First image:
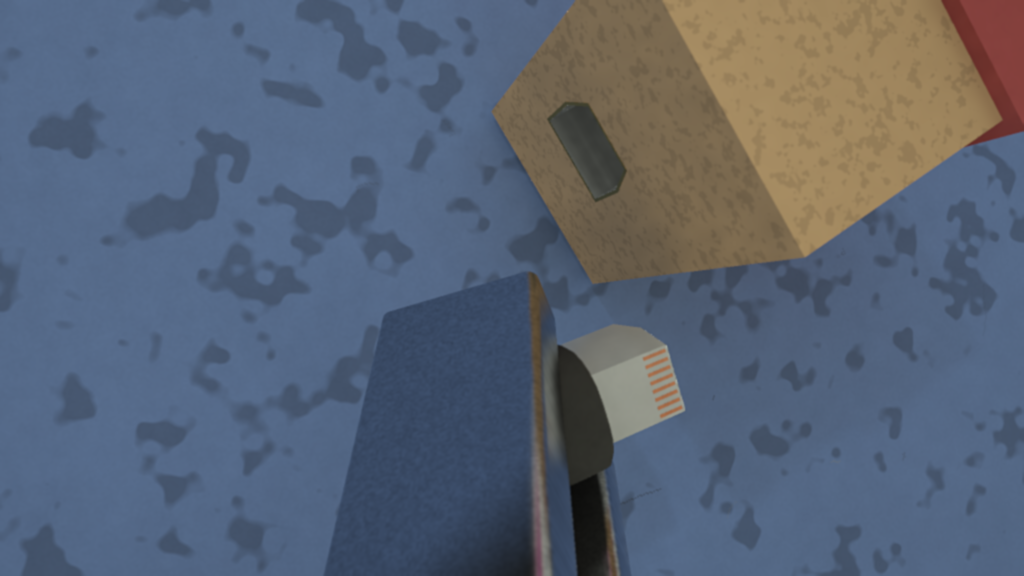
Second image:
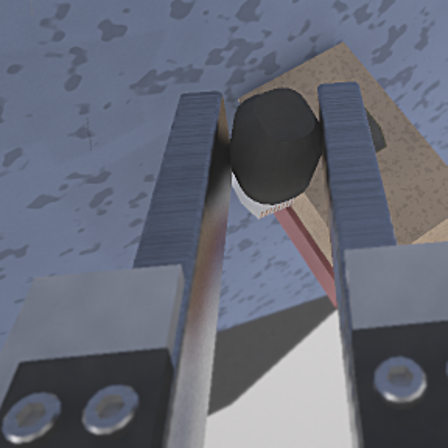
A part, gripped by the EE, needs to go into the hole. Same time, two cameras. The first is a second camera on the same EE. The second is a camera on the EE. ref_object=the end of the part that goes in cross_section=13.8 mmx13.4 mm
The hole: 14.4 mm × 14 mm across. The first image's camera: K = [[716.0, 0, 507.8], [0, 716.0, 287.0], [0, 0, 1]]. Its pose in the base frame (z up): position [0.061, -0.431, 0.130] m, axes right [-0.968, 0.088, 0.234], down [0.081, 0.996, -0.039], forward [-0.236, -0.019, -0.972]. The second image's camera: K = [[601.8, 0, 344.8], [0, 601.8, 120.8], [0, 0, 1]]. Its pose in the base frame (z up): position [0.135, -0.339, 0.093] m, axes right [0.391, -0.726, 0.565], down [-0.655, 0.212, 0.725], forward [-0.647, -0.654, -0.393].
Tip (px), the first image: (650, 370)
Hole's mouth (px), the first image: (588, 149)
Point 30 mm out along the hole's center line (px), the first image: (413, 254)
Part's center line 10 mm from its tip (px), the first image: (589, 396)
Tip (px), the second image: (263, 188)
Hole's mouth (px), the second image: (355, 135)
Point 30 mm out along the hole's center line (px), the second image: (360, 76)
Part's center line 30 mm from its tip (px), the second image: (281, 125)
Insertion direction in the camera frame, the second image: [-0.02, 0.49, 0.87]
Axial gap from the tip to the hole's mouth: 10.3 mm
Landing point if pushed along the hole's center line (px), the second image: (266, 204)
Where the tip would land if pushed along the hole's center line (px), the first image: (706, 332)
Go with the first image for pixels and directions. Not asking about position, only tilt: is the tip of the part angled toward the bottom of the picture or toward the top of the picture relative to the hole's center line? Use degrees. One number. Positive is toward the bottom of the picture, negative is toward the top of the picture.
12
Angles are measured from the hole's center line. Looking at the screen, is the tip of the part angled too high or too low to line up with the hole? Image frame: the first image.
Too low
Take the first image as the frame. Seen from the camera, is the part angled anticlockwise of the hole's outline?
No
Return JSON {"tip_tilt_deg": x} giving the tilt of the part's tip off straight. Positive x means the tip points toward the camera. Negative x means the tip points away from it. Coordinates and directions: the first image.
{"tip_tilt_deg": -6}
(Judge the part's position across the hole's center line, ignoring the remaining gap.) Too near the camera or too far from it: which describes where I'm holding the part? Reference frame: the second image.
Too near the camera.
